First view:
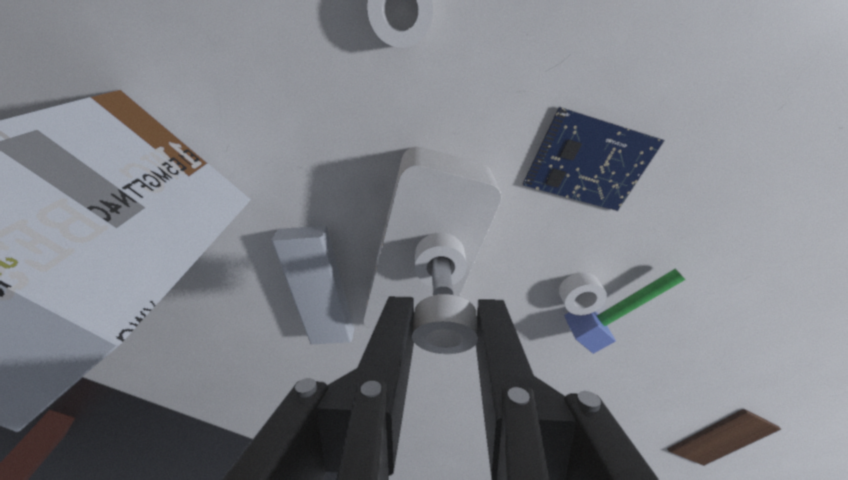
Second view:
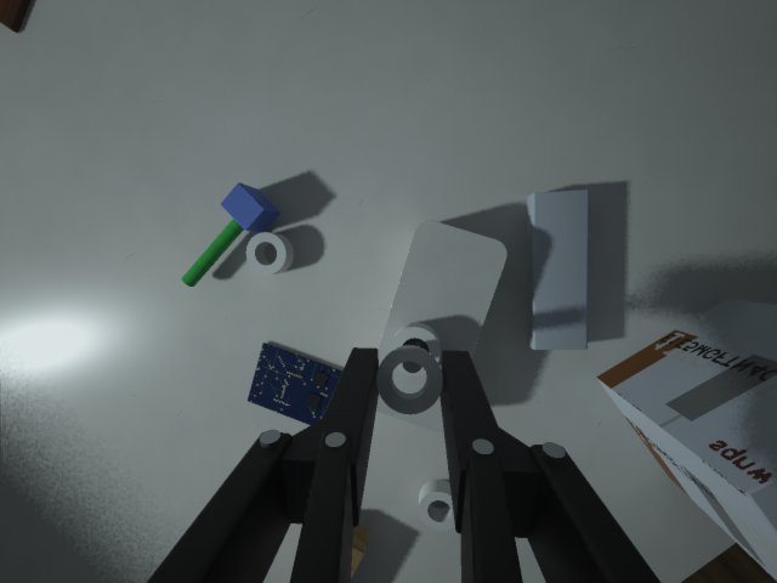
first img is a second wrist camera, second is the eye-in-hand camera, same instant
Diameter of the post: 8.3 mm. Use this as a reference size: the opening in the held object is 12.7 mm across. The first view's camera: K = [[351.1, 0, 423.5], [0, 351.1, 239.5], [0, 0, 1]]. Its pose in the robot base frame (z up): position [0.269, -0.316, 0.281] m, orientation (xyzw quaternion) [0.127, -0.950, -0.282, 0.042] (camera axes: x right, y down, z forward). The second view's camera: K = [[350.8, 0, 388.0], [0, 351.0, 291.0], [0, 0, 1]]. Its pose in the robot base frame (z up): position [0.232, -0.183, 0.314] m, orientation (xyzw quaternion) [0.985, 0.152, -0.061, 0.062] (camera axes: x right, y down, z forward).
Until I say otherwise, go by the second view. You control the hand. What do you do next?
Tilt the held object's back end 13° to the far side, pivoting on its leading end. Then push it straight on.
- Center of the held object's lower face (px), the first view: (445, 312)
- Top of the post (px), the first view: (443, 294)
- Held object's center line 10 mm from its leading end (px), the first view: (444, 336)
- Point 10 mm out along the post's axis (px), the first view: (444, 312)
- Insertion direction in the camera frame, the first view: [-0.01, -0.55, 0.84]
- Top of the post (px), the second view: (412, 363)
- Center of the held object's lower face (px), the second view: (409, 376)
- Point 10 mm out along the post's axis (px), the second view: (410, 371)
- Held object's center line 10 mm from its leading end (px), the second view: (409, 379)
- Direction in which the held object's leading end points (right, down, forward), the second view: [0.06, 0.11, 0.99]
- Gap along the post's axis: 0.011 m
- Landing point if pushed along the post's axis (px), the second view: (411, 366)
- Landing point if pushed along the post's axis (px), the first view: (443, 291)
